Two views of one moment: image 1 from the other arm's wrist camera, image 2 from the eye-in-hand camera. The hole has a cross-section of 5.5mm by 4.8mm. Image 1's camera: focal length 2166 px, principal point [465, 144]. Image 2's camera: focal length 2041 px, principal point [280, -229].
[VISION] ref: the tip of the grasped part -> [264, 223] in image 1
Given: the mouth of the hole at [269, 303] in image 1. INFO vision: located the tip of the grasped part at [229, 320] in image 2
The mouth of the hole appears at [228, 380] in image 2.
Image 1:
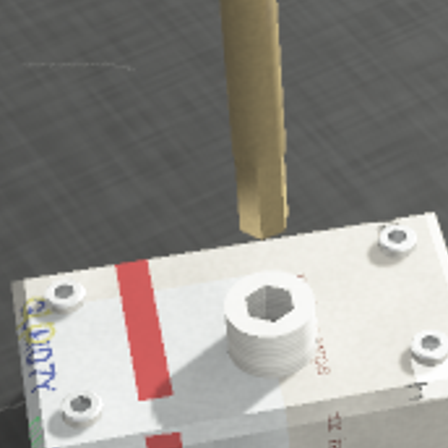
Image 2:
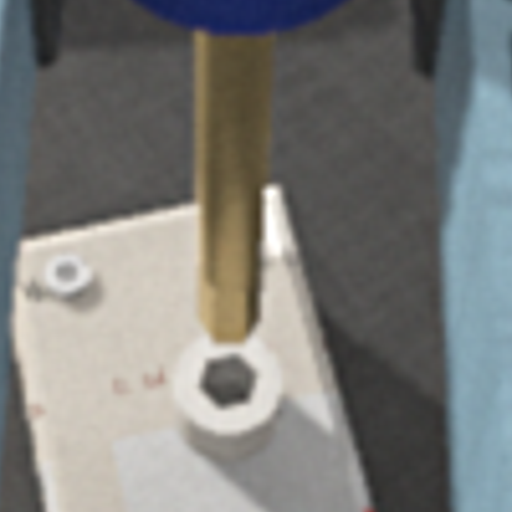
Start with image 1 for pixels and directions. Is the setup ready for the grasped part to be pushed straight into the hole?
No. Twist the grasped part 15 deg counterclockwise, as seen from its top. Then guide it straight in.
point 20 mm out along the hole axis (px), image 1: [259, 160]
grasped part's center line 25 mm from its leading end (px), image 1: [250, 28]
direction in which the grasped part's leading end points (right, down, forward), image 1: [-0.01, 0.74, 0.67]
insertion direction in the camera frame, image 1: [-0.01, 0.74, 0.67]
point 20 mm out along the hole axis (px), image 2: [231, 272]
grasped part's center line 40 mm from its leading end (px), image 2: [236, 52]
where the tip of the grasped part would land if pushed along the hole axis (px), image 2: [228, 380]
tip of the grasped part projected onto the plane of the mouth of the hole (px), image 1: [269, 303]
